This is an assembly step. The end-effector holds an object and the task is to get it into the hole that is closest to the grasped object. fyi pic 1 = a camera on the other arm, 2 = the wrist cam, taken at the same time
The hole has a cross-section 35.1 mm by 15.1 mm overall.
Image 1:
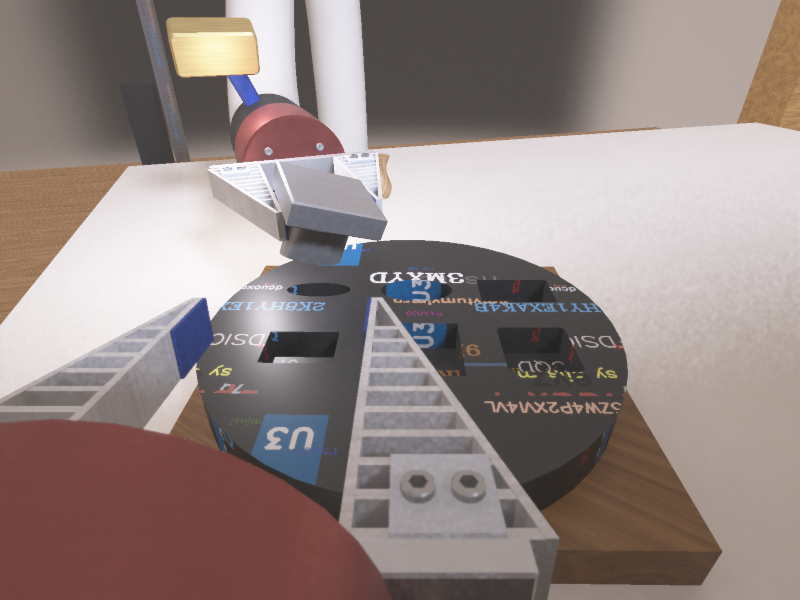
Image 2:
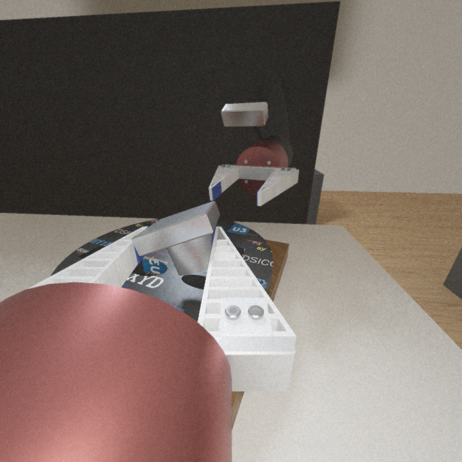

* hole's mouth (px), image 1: (318, 289)
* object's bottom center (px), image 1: (310, 257)
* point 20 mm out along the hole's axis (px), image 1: (315, 256)
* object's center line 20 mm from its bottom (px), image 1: (320, 224)
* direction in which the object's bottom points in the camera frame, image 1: [-0.35, 0.79, 0.50]
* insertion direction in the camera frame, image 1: [0.00, 0.85, 0.52]
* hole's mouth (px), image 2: (200, 281)
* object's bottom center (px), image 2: (200, 267)
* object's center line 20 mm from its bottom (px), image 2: (189, 243)
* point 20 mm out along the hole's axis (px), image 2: (199, 260)
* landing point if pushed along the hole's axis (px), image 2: (201, 286)
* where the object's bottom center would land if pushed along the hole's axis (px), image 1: (313, 285)
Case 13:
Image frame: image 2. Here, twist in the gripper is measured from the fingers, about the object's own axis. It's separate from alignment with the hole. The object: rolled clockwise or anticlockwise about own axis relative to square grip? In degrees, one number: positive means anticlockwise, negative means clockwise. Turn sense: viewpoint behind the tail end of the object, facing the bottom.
-1
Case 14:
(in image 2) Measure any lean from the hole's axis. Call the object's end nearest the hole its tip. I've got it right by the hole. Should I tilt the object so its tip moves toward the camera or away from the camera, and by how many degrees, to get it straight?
Tip away from the camera, 12°
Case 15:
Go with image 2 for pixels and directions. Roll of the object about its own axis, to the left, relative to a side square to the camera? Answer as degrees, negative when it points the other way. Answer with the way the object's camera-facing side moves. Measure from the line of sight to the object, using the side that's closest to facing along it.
19
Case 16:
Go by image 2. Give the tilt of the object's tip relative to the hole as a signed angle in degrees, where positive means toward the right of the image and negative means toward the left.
+17°
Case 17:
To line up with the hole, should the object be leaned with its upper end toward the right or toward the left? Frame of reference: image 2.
Its upper end should be leaned toward the right.
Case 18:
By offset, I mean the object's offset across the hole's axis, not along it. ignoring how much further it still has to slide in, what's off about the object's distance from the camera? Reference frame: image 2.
it's too close
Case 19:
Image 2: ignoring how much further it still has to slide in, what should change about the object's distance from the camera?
make it farther
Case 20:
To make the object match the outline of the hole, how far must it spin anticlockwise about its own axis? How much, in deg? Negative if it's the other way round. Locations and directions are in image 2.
-22
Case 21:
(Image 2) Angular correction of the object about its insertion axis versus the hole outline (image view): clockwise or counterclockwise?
clockwise
